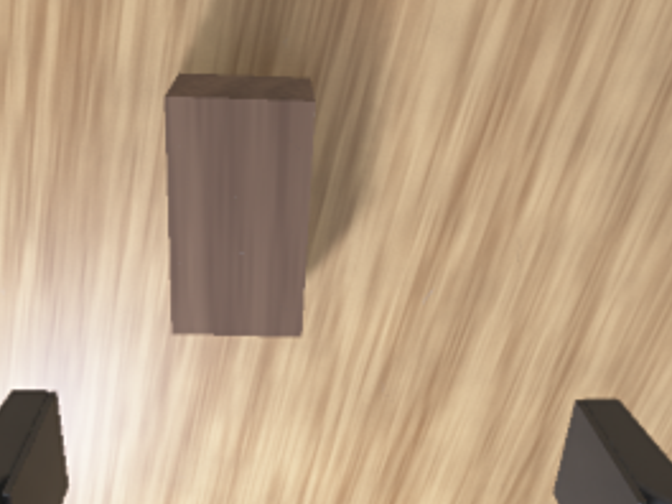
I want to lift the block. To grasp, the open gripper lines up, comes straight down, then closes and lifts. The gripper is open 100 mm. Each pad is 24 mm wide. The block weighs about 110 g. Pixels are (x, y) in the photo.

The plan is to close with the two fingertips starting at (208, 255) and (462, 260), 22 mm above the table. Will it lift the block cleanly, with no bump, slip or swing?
No
